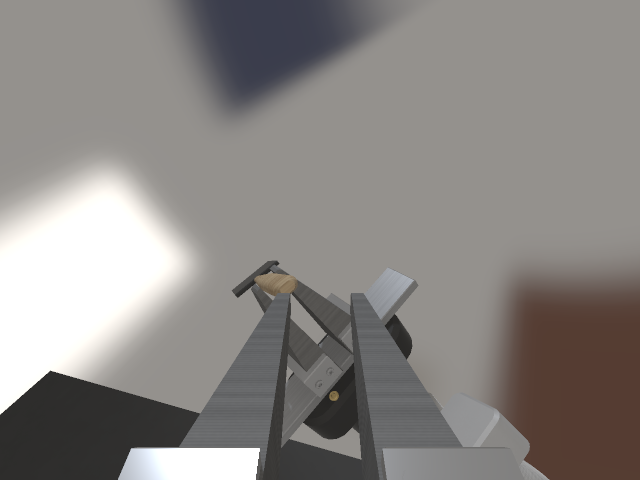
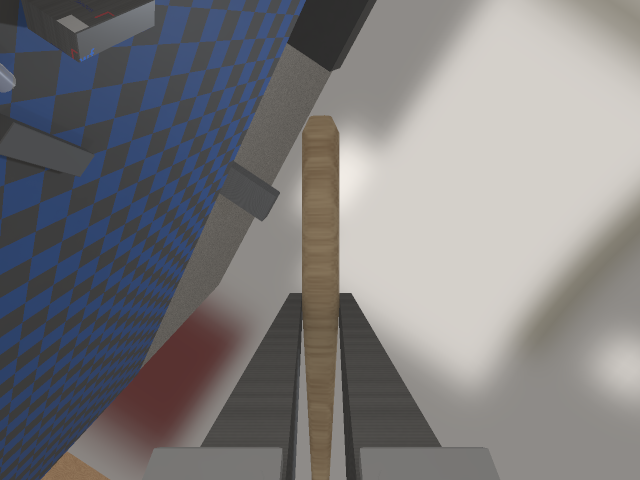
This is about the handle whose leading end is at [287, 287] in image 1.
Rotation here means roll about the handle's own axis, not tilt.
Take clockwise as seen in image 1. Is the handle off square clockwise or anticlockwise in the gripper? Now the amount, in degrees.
clockwise, 7°
